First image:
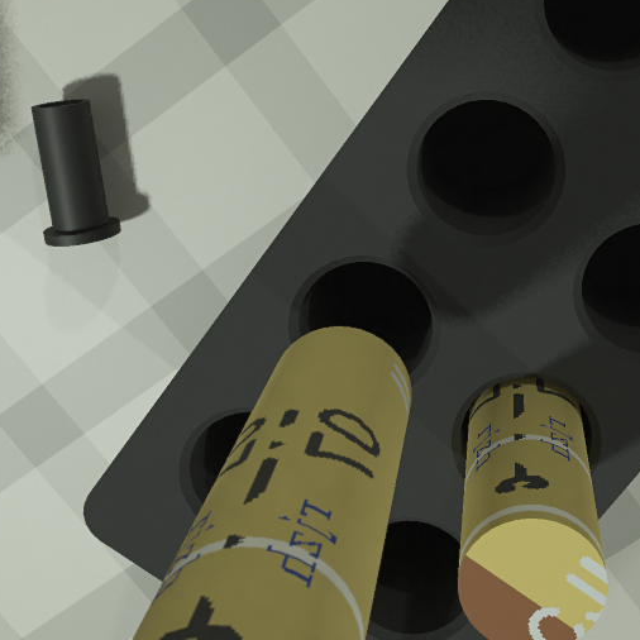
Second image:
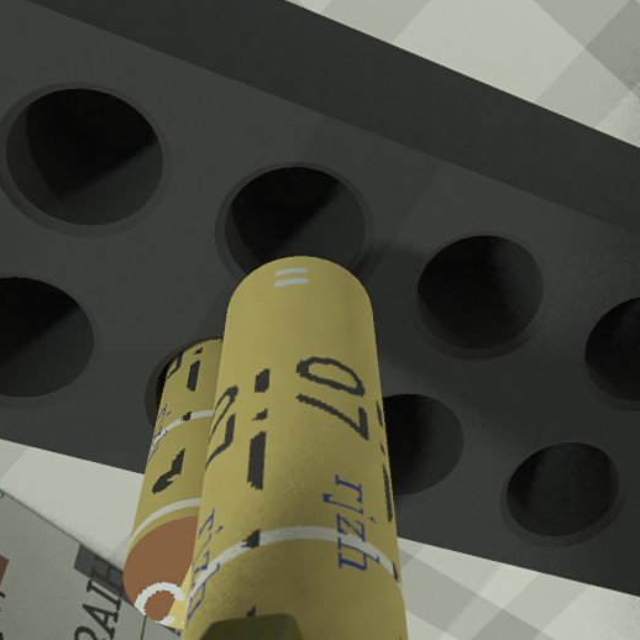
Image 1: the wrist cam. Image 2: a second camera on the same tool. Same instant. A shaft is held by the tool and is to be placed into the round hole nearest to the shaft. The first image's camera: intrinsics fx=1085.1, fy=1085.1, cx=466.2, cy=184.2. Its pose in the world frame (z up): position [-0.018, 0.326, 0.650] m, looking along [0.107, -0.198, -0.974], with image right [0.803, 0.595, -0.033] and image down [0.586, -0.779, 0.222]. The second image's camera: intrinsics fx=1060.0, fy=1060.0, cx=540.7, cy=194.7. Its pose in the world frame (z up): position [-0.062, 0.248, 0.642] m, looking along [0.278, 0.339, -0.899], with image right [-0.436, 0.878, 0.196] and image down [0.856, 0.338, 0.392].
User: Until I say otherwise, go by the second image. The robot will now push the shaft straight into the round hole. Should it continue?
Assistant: No. Move the shaft 0.8 mm to the left. Then slide it straight in.
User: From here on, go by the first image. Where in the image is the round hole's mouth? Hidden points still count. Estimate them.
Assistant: [364, 329]
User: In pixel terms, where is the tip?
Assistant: [341, 392]
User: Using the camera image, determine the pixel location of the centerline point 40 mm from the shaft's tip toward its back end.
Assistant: [274, 583]
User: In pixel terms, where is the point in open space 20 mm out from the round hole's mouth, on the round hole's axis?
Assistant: [344, 385]
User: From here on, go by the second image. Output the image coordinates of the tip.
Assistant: [300, 320]
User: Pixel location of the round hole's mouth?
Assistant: [296, 234]
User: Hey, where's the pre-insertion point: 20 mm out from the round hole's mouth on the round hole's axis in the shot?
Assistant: [294, 303]
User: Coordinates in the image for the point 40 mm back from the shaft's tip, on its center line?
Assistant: [297, 551]
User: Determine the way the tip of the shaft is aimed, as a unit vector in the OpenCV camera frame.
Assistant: [-0.20, -0.39, 0.90]
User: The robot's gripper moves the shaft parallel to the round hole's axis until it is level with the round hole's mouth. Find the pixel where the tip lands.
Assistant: [302, 234]
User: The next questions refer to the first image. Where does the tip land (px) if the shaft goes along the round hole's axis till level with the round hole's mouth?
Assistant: [366, 323]
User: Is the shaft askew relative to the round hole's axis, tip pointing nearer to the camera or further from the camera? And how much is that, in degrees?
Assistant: 0°
